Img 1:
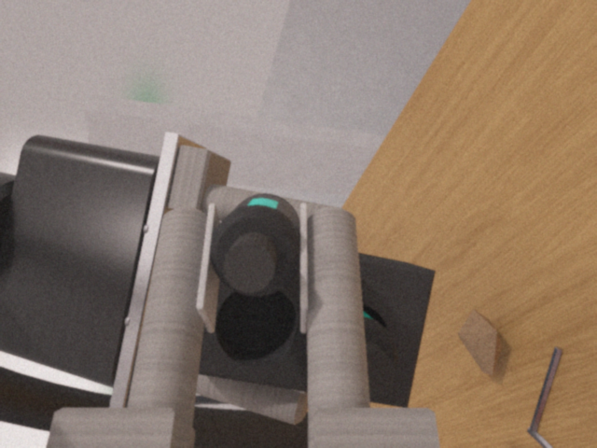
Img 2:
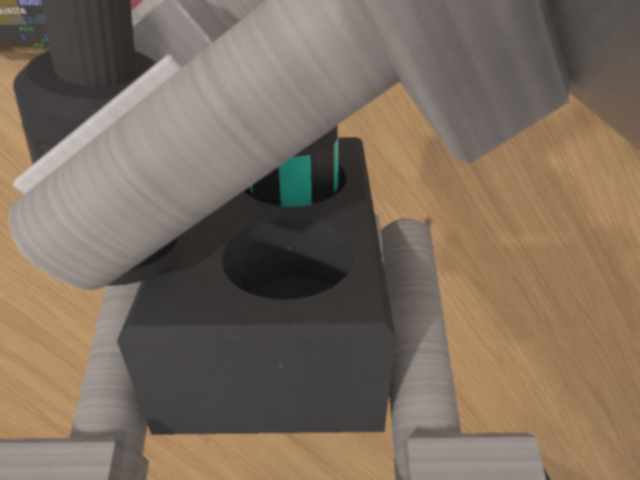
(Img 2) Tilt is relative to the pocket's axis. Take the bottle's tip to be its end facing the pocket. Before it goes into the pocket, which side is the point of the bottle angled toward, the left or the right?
It's angled toward the left.
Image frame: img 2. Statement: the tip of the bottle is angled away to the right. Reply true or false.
false
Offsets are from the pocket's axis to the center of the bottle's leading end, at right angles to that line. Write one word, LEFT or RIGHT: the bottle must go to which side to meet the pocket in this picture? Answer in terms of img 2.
RIGHT
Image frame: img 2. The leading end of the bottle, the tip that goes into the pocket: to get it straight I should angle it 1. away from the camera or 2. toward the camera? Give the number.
2
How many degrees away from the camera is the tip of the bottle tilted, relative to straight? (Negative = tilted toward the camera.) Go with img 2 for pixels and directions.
7°
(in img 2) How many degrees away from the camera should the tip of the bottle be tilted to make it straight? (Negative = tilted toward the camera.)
-7°
